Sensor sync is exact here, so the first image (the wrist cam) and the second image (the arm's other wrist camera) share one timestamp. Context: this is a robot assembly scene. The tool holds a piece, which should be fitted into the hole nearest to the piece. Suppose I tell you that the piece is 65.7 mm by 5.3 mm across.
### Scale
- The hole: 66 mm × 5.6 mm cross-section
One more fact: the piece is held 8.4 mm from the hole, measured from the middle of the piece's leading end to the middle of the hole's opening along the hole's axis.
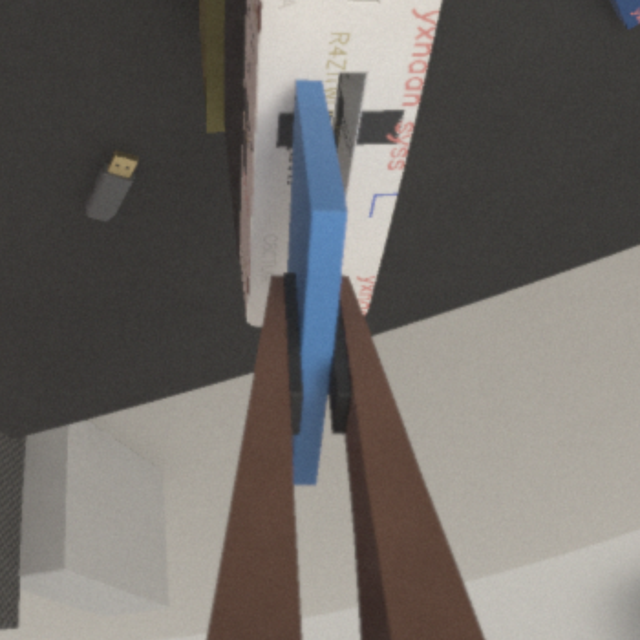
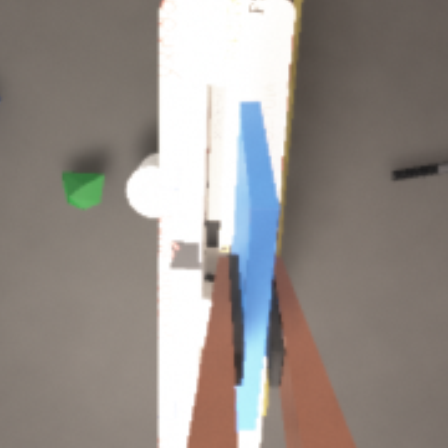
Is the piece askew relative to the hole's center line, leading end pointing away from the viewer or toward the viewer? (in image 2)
toward
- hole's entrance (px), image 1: (335, 188)
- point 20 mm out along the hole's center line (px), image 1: (350, 255)
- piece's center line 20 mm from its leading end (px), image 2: (246, 256)
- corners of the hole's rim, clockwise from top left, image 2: (206, 84), (227, 85), (217, 301), (199, 300)
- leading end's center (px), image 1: (301, 217)
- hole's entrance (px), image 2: (212, 200)
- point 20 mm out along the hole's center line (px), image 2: (206, 225)

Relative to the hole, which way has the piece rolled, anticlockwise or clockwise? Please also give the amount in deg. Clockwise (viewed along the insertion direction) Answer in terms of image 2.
0°

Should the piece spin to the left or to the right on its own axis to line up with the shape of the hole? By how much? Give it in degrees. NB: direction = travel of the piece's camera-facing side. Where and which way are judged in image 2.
0°
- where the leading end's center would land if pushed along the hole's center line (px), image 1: (296, 190)
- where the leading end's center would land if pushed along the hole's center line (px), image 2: (243, 201)
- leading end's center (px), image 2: (242, 211)

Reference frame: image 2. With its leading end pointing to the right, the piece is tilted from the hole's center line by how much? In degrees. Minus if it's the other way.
-7

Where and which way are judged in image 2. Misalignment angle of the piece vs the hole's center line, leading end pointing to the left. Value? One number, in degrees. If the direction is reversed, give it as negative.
7
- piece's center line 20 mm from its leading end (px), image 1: (306, 273)
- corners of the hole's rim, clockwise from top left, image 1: (339, 73), (366, 72), (331, 275), (310, 276)

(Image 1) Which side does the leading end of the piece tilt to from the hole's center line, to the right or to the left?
right

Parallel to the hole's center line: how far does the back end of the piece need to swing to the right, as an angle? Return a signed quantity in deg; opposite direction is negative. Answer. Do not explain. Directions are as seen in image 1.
2
